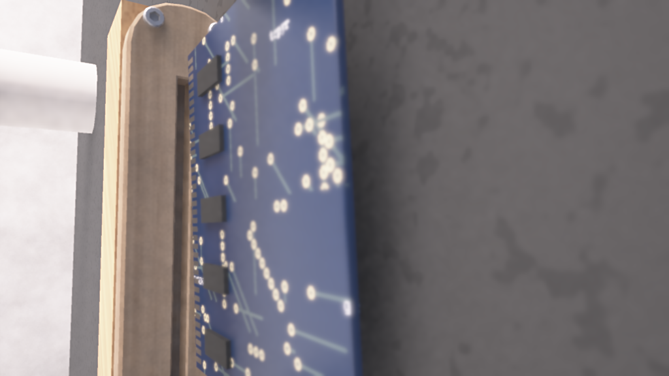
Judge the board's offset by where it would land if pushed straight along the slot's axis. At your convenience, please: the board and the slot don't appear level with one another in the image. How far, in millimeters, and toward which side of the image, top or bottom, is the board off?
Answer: Toward the top, 6.4 mm
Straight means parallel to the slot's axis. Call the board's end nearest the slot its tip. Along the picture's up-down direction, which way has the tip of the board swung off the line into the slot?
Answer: Downward
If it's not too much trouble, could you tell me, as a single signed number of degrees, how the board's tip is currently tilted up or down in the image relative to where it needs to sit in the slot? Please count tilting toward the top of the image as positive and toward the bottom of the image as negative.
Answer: -2°
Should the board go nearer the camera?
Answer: Yes
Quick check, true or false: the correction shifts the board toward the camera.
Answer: True
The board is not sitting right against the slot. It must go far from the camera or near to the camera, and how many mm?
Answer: Near to the camera, by 2.0 mm.
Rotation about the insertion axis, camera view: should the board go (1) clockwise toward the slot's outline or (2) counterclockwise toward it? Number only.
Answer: 1
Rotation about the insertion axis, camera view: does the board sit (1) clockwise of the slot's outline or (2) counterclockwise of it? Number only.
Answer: 2
